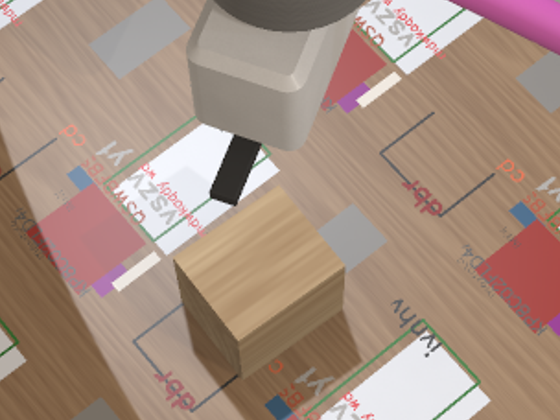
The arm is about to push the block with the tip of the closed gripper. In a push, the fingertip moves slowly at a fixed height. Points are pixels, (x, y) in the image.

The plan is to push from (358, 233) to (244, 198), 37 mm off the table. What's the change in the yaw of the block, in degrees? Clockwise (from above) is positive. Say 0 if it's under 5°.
-23
